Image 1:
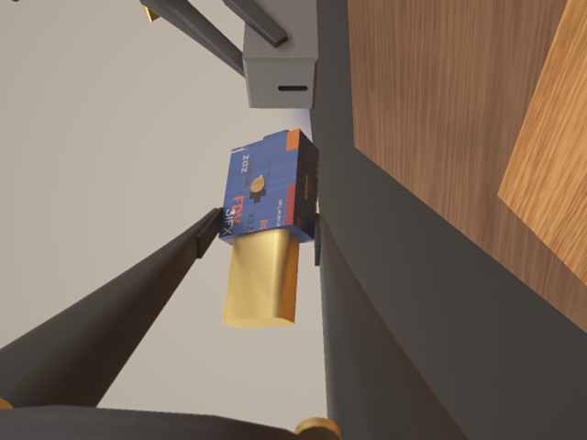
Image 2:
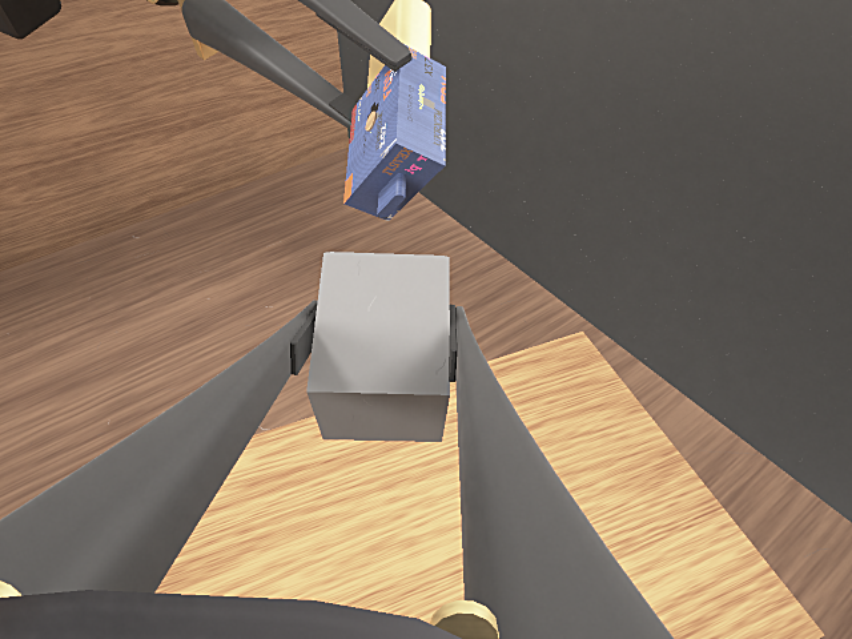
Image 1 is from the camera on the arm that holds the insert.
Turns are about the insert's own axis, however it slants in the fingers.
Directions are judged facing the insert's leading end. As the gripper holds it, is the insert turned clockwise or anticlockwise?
Clockwise

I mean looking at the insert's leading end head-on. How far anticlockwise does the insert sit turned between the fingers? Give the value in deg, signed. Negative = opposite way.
-30.9

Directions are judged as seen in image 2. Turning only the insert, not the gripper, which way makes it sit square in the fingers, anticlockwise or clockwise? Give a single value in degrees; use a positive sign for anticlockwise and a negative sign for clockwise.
30.9
